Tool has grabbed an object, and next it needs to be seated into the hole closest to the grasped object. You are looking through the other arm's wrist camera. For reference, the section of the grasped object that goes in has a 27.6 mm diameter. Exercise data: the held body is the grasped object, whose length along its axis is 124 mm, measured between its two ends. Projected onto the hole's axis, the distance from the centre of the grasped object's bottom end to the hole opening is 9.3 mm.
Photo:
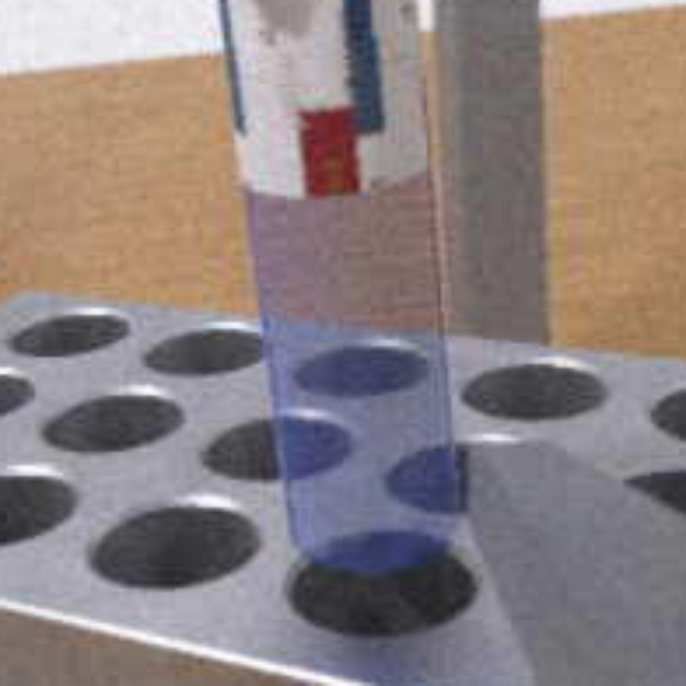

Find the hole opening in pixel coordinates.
(381, 580)
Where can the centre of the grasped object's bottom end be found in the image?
(374, 529)
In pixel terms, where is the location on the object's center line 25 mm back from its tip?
(359, 391)
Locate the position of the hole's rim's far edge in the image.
(378, 534)
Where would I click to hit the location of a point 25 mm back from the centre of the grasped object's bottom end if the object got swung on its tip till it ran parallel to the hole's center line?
(364, 388)
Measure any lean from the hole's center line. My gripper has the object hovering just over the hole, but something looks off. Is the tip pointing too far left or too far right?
Too far right.
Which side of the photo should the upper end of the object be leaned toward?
The right.
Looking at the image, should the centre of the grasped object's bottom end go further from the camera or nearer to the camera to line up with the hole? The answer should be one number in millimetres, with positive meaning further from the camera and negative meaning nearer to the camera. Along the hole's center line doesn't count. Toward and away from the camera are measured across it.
-0.5
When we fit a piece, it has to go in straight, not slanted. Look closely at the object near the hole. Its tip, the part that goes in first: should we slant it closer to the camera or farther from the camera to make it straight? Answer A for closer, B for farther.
A
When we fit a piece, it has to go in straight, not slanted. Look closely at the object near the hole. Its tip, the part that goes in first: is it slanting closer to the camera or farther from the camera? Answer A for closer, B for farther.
B
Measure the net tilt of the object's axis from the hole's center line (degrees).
3
